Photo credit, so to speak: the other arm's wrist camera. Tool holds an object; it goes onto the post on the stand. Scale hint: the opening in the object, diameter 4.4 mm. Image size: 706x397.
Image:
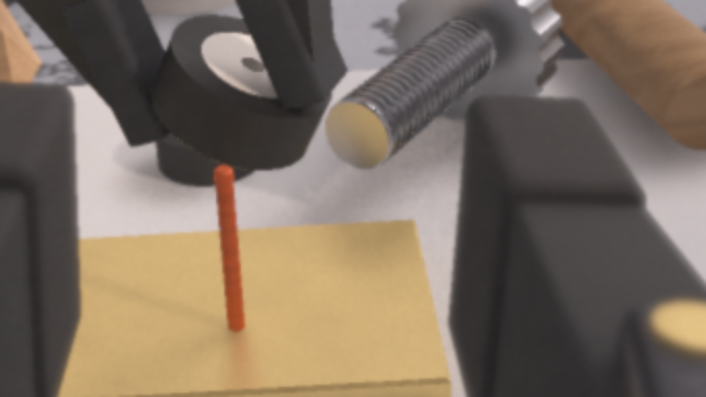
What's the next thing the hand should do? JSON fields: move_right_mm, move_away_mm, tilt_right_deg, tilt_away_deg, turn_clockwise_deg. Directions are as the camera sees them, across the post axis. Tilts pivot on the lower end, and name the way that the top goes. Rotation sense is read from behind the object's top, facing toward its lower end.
{"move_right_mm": -2.0, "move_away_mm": 23.1, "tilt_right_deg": -23, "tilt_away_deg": 10, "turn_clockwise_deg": 0}

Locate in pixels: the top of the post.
(223, 168)

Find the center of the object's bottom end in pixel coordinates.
(229, 119)

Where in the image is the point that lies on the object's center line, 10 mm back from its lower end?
(248, 75)

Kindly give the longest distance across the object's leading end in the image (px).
167

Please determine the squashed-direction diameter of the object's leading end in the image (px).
88

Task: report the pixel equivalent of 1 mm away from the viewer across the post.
2.3

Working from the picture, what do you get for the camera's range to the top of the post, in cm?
26.2 cm

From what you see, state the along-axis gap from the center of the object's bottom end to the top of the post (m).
0.022

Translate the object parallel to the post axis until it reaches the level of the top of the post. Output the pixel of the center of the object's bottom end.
(237, 224)
